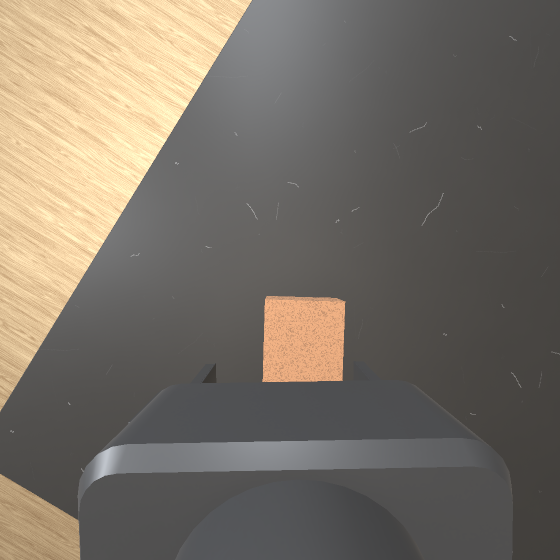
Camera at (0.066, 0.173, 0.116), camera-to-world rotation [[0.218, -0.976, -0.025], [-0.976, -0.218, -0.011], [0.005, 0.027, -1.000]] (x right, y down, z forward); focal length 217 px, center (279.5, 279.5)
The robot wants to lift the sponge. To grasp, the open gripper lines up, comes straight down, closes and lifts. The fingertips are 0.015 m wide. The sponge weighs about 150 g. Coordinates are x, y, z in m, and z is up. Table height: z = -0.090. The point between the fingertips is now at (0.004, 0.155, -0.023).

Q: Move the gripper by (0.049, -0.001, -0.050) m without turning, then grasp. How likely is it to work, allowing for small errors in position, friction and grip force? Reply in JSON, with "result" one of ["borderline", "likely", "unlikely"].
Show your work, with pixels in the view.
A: Open fingertips: (245, 293) and (347, 292)
Their height above the table: 0.017 m
Way in: clear.
The fingers overlap it by 0.012 m from their tips.
They meet a corner or a slope.
That's too steep for friction to hold.
Answer: {"result": "unlikely"}

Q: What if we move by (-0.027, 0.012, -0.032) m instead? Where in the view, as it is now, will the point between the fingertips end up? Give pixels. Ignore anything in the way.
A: (261, 383)

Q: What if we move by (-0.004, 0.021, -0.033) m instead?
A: (257, 354)

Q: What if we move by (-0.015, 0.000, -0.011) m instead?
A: (279, 386)

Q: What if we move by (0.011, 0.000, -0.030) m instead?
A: (286, 342)
